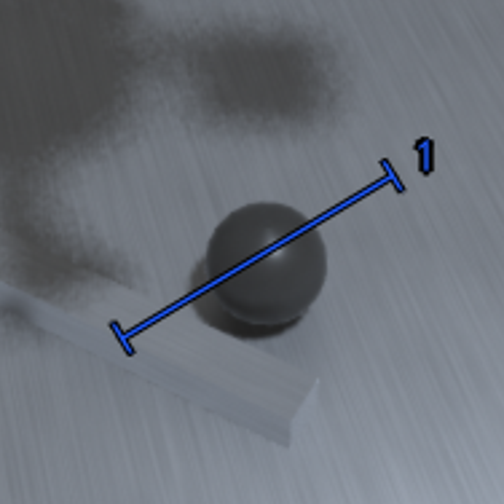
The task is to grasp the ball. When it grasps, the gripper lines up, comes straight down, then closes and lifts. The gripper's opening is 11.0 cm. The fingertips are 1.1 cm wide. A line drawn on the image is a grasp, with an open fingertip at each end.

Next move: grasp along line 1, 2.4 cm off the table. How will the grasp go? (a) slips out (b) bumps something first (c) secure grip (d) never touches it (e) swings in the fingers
c
